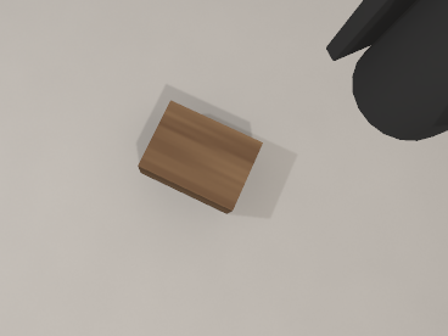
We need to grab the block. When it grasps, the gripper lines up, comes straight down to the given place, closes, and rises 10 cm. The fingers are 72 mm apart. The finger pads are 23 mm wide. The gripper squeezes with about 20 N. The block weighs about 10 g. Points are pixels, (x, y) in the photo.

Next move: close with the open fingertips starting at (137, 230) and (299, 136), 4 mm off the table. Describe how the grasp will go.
It's held firmly, and lifts cleanly.
